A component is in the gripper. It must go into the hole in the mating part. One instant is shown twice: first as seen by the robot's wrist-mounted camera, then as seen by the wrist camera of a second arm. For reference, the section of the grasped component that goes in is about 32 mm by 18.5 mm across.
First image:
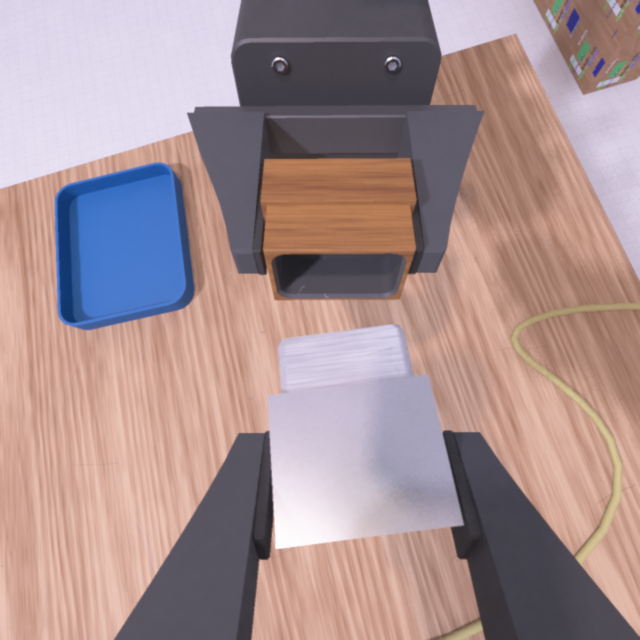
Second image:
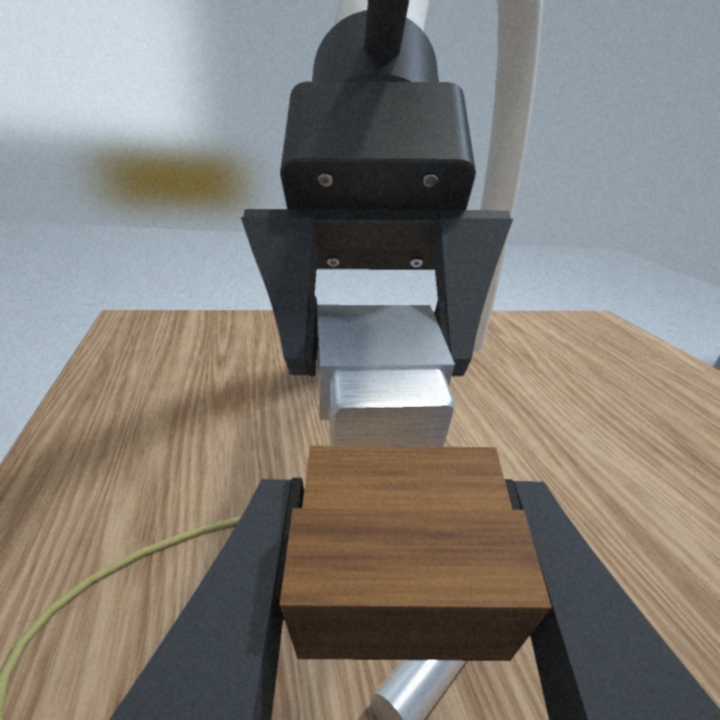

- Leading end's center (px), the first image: [340, 343]
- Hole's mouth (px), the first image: [338, 278]
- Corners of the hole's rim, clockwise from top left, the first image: [273, 256], [404, 255], [393, 296], [281, 296]
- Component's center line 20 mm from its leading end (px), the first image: [351, 419]
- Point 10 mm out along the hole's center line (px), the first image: [338, 309]
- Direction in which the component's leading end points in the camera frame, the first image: [-0.11, -0.90, 0.42]
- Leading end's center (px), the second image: [392, 430]
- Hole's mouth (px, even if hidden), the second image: [399, 479]
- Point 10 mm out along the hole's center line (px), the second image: [397, 442]
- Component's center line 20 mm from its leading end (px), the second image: [382, 379]
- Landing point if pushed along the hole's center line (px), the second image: [395, 490]
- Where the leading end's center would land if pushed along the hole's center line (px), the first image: [339, 287]
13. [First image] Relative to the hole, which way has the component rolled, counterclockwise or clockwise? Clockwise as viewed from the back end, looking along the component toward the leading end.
Counterclockwise
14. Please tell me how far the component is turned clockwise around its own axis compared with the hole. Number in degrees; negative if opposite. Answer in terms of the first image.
-4
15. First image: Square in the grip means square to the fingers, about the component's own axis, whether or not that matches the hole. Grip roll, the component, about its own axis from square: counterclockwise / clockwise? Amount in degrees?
4° counterclockwise
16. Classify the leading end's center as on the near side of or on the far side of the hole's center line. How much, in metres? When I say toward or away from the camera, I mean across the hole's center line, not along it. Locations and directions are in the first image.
0.0049 m to the far side
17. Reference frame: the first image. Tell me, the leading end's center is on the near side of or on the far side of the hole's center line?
Far side
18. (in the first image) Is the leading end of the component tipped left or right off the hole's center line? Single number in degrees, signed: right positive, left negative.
-6
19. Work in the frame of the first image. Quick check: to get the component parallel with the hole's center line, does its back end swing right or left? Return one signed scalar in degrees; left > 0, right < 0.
6
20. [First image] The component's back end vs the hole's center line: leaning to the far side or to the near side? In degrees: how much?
3° to the far side
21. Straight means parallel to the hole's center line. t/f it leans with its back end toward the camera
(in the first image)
false
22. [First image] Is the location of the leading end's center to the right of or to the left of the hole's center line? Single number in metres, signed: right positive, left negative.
0.0003
